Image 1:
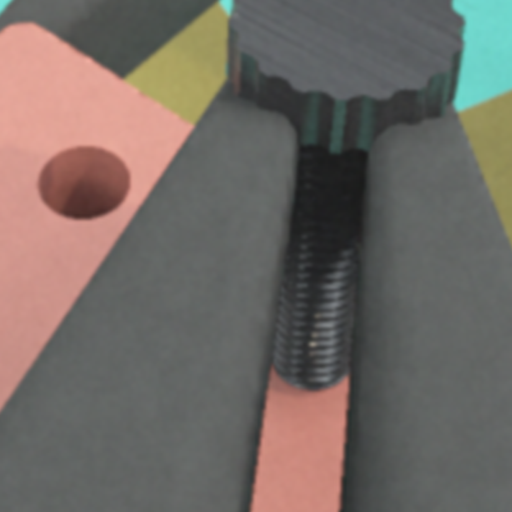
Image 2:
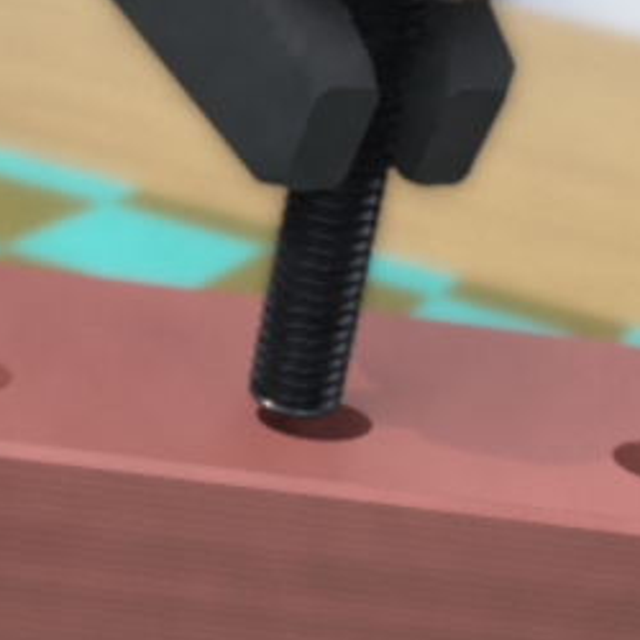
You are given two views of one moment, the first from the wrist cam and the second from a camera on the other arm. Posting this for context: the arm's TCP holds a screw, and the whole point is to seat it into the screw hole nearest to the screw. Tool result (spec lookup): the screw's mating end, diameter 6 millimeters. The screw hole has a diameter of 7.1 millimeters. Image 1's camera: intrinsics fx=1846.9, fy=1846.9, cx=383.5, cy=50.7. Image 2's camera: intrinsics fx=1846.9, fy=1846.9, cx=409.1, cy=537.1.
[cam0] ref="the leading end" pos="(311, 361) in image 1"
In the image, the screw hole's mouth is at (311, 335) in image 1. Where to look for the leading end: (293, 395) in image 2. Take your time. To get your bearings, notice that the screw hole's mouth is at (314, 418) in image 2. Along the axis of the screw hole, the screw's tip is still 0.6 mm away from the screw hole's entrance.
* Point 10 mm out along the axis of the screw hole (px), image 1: (320, 257)
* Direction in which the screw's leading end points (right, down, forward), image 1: [-0.10, 0.76, 0.64]
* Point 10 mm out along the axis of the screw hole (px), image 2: (333, 259)
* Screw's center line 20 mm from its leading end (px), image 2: (357, 83)
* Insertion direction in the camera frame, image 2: [-0.13, 0.90, 0.41]
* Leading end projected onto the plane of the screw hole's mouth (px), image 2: (292, 404)
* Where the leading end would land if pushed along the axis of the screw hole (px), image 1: (311, 365)

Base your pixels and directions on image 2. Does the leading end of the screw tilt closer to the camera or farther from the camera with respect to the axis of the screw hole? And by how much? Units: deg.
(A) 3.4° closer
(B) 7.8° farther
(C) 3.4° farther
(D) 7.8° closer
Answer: B

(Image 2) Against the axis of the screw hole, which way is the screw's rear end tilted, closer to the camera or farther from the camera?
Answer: Closer

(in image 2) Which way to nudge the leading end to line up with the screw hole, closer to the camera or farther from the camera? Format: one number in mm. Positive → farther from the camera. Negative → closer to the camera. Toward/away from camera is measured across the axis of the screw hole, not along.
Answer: -2

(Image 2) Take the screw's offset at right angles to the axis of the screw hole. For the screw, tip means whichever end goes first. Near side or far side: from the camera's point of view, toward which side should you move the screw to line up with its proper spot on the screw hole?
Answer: Near side

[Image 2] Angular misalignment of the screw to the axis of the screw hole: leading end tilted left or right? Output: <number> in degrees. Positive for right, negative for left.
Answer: -4.6

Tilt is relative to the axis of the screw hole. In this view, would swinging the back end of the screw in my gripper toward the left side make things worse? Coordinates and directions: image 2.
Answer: No
